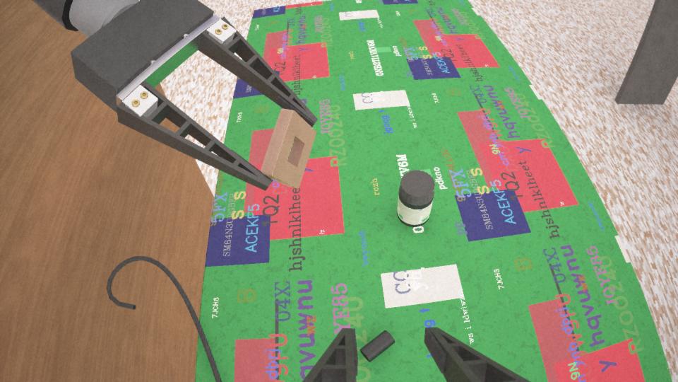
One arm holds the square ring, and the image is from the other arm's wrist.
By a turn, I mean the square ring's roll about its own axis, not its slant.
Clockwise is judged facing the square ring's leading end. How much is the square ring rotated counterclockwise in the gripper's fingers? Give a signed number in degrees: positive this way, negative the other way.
29.5

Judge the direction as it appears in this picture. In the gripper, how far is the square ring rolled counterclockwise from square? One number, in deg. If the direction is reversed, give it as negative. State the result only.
29.5

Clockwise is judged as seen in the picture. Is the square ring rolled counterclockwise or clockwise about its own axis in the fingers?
Counterclockwise

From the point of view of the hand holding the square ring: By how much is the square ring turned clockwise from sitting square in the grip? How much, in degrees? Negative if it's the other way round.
29.5
